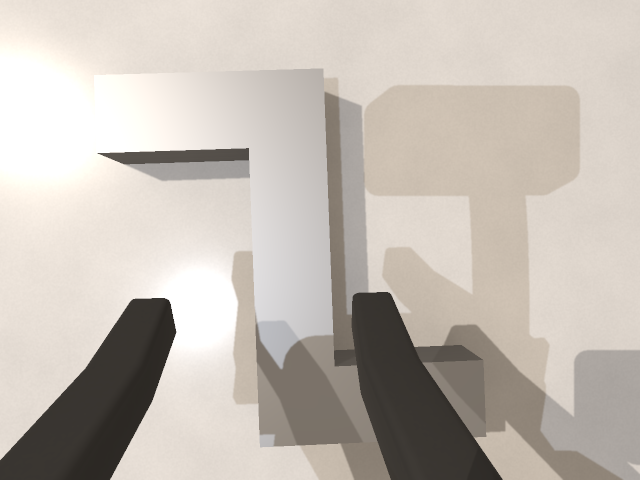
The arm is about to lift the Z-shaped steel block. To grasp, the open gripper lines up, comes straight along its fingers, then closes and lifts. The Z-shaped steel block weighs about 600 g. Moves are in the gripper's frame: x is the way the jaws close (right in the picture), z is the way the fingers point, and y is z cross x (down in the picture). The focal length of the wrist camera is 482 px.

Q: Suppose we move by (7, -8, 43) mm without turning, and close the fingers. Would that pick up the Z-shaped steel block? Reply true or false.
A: true
